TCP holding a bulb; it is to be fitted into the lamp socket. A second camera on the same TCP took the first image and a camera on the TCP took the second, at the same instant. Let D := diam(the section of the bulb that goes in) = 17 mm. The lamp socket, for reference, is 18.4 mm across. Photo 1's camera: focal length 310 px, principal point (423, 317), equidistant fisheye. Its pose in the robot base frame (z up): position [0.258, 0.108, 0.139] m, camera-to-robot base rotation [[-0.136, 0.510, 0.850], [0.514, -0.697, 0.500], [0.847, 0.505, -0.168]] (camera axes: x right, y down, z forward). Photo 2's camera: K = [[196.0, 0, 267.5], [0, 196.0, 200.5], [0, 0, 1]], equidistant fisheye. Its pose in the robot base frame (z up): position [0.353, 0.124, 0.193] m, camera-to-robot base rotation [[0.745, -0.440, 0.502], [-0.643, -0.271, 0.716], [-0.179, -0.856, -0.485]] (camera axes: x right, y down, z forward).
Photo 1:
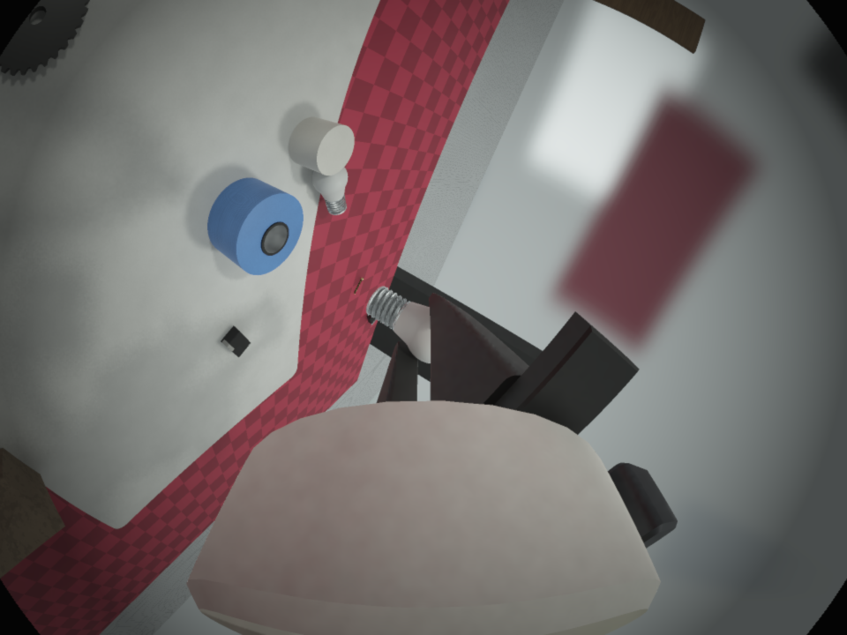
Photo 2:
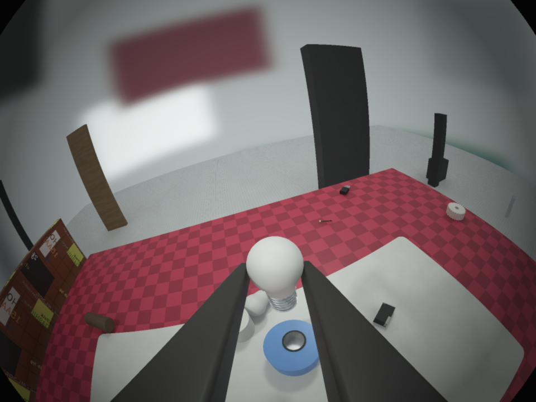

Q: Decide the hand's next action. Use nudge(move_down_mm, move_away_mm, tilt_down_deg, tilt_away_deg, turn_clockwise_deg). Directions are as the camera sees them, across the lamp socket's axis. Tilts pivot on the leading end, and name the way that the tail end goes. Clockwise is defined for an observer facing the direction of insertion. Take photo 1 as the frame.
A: nudge(0.3, -0.1, 0, 0, 0)
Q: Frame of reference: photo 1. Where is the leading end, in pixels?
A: (375, 299)
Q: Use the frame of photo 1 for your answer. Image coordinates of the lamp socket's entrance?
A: (275, 239)
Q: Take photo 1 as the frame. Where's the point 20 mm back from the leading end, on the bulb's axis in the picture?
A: (408, 320)
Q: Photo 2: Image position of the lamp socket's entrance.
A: (293, 340)
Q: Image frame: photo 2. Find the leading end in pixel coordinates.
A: (283, 301)
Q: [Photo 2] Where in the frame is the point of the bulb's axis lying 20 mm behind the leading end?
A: (279, 282)
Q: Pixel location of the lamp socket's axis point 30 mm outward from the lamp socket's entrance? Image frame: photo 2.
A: (291, 328)
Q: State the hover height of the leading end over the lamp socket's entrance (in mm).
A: 75.4
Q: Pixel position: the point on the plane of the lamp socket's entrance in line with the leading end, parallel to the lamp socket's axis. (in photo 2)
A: (293, 340)
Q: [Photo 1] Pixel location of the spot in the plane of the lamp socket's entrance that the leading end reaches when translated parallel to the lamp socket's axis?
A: (276, 238)
